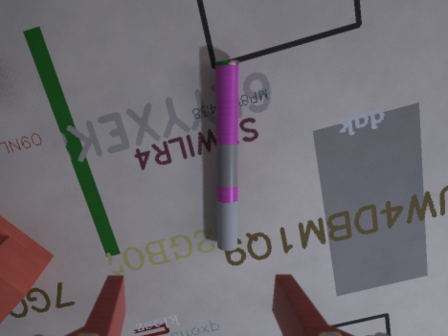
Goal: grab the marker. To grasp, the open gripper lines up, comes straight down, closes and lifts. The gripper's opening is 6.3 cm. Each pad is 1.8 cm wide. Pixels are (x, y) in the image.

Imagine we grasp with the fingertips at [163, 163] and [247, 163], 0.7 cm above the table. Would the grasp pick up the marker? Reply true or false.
true
